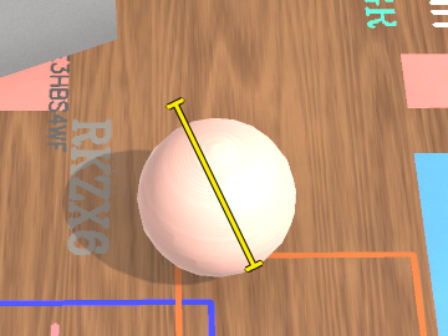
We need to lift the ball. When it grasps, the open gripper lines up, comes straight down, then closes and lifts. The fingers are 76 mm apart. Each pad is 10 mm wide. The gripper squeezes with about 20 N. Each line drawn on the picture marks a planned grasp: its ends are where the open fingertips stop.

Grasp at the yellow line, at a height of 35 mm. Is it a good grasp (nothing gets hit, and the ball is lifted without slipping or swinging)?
Yes
